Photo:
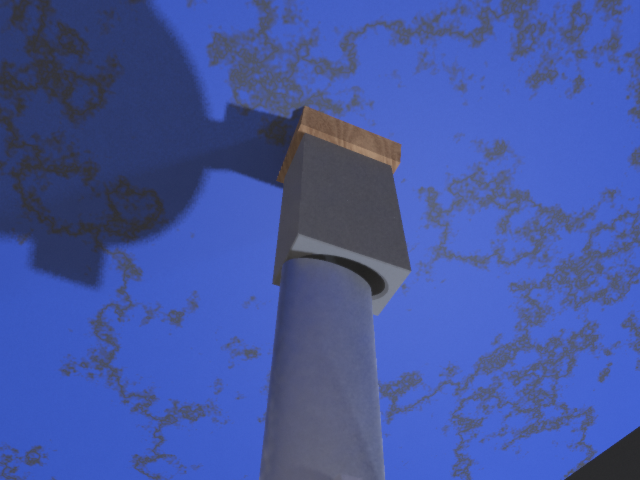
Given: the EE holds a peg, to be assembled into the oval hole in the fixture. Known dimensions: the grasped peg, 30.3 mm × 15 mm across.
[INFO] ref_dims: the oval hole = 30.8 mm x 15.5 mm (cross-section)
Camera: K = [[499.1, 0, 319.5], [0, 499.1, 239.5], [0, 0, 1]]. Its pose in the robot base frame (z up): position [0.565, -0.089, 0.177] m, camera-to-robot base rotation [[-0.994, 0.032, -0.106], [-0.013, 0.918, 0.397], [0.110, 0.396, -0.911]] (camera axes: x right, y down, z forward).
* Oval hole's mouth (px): (340, 278)
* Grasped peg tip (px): (327, 280)
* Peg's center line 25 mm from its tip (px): (326, 346)
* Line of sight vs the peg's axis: 47°
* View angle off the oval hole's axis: 44°
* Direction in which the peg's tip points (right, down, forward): [0.02, -0.67, 0.74]
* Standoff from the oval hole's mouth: 2.2 mm
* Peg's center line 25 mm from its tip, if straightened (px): (327, 344)
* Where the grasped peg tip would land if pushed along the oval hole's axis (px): (327, 275)

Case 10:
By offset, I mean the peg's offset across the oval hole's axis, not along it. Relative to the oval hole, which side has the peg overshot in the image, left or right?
Left

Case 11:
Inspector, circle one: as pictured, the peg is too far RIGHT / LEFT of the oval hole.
Left

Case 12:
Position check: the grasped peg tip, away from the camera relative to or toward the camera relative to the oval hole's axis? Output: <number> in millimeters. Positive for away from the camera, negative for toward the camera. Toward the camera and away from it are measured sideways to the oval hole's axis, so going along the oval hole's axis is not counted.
-1.5

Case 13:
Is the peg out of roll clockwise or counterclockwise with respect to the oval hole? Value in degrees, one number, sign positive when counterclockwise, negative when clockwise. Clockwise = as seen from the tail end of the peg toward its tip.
-3

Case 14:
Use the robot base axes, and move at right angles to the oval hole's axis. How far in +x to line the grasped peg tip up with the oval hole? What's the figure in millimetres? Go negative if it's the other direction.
-4.3

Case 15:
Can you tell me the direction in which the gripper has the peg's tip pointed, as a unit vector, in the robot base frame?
[-0.12, -0.32, -0.94]

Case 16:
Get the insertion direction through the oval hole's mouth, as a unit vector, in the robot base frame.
[-0.11, -0.28, -0.95]

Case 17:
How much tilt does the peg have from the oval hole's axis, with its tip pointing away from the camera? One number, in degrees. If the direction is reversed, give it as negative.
-2

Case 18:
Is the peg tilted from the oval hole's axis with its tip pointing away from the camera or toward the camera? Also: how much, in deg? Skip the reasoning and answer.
2° toward

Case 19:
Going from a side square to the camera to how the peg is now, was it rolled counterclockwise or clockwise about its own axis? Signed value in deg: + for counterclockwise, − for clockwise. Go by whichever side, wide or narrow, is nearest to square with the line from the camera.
-26

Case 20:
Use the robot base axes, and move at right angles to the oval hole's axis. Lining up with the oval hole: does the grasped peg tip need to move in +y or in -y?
+y

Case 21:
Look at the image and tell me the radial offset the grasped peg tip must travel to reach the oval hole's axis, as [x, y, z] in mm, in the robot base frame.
[-4.3, 1.3, 0.1]
